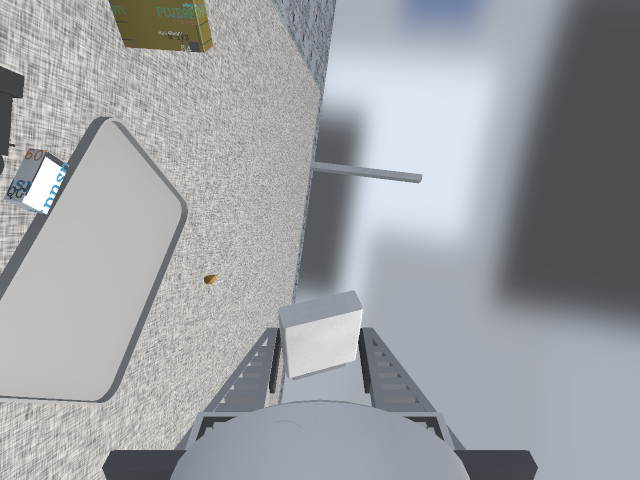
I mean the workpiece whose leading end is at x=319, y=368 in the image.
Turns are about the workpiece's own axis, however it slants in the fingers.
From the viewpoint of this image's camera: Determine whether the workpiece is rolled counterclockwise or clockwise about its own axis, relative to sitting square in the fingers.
Counterclockwise
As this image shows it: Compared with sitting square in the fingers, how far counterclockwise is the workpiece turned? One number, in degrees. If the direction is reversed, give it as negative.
17
